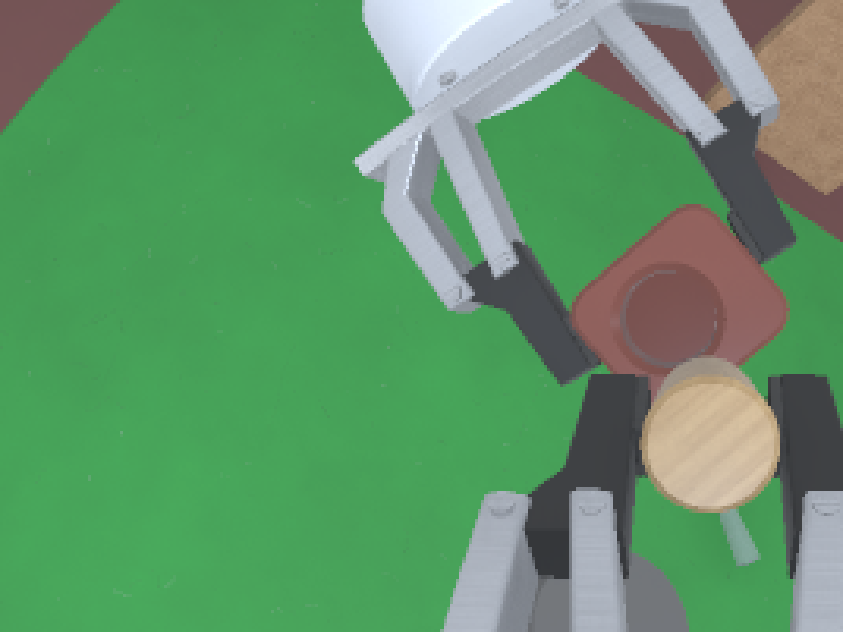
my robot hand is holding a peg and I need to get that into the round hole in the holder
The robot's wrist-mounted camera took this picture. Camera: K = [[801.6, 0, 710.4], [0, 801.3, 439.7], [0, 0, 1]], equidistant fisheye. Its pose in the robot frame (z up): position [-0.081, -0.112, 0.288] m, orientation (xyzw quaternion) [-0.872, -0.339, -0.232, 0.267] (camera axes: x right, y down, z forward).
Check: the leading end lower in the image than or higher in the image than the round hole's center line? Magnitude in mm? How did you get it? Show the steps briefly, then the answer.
Leading end at (707, 407), round hole at (668, 319)
Gap along the axis ≈ 10.1 mm
Pushed straight in, it lands at (707, 400)
Its miss has a component of 81.3 px toward the bottom of the picture
Scale that way ≈ 4.21 px/mm
Offset = 81.3 / 4.21 = 19.3 mm
Final answer: Lower, 19.3 mm
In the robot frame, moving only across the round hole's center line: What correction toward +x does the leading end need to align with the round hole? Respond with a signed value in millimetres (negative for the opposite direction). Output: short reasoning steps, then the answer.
Move to the right ≈ -9.2 mm, along [0.66, 0.47, 0.58]
Move toward the bottom of the picture ≈ -19.3 mm, along [0.74, -0.49, -0.45]
x: -9.2 × 0.66 + -19.3 × 0.74 = -20.4 mm
Final answer: -20.4
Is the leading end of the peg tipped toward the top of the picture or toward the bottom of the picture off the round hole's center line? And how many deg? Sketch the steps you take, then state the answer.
Leading end at (707, 407)
50 mm back along its center line: (710, 444)
If it were straight, that would be at (706, 454)
The difference has a component of 10.2 px toward the top of the picture
At about 5.97 px/mm, that's 10.2 / 5.97 = 1.7 mm
Its back end leans asin(1.7 / 50) = 2° that way, so its leading end points toward the bottom of the picture
Final answer: Down, 2°
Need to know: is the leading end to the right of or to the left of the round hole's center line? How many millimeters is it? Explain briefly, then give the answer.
Leading end at (707, 407), round hole at (668, 319)
Gap along the axis ≈ 10.1 mm
Pushed straight in, it lands at (707, 400)
Its miss has a component of 38.9 px to the right
Scale that way ≈ 4.24 px/mm
Offset = 38.9 / 4.24 = 9.2 mm
Final answer: Right, 9.2 mm
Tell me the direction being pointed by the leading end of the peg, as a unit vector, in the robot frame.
[0.10, 0.71, -0.70]
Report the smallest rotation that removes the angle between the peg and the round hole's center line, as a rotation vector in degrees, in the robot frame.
[2, 1, 1]
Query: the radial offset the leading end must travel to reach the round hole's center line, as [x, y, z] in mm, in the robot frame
[-20.5, 5.2, 3.3]
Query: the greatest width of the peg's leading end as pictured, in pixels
91 px
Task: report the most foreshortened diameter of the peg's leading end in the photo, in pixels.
89 px
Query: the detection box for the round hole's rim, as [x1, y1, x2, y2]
[619, 270, 717, 368]
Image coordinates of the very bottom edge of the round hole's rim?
(668, 368)
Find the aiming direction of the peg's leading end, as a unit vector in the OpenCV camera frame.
[-0.02, -0.16, 0.99]
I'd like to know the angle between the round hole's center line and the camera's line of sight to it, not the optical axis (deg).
4°
